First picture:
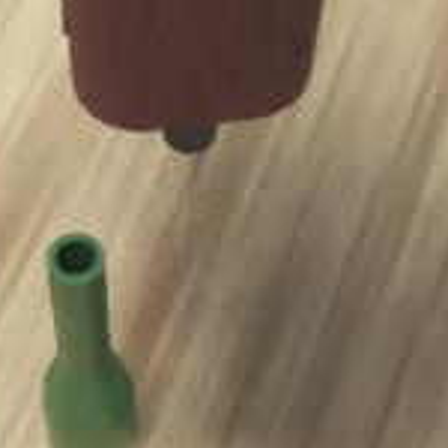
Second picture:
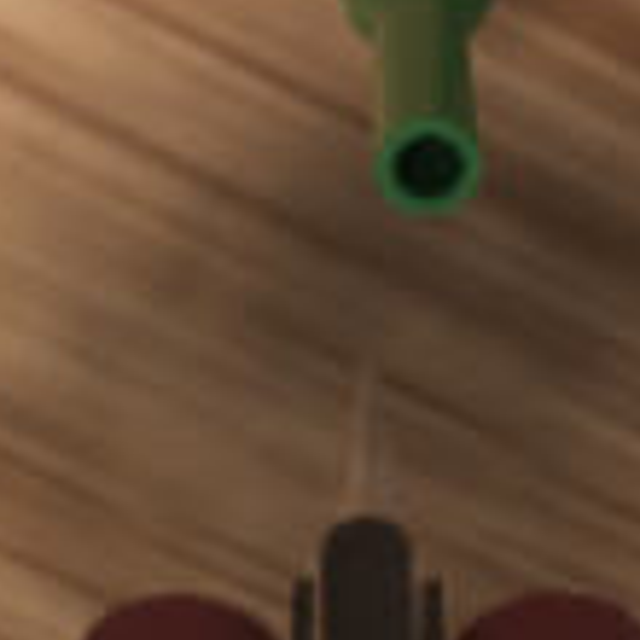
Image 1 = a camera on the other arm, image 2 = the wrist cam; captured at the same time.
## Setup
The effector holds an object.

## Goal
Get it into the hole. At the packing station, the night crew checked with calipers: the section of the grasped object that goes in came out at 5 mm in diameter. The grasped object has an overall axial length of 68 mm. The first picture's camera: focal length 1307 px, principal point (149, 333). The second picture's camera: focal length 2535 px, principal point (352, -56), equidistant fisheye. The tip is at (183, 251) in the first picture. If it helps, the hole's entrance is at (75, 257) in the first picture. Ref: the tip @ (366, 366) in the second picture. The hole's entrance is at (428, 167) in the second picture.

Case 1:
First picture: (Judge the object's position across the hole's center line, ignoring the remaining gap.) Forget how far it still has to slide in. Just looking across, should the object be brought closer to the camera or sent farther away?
farther away
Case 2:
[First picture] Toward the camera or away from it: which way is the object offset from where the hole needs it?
Toward
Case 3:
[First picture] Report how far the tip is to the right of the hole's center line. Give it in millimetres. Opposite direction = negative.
14.9
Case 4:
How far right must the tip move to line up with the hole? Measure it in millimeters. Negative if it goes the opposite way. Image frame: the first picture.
-14.9
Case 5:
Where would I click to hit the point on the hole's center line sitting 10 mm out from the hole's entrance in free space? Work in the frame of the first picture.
(72, 218)
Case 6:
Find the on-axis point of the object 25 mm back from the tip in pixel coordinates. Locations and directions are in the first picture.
(188, 141)
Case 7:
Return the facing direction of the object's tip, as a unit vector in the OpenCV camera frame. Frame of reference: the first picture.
[0.00, 0.47, 0.88]
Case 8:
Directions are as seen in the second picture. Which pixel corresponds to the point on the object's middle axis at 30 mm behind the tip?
(367, 578)
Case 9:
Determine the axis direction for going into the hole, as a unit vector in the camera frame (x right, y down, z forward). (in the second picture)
[0.00, -0.34, 0.94]
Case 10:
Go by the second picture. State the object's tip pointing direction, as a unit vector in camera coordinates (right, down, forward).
[0.00, -0.34, 0.94]
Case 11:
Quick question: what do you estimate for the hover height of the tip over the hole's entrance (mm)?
6.4 mm
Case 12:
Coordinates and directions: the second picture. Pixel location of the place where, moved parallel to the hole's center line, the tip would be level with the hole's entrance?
(365, 328)
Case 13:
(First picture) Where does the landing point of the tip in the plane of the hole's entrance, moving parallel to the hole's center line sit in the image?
(182, 275)
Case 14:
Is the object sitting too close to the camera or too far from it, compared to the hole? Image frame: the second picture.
Too far
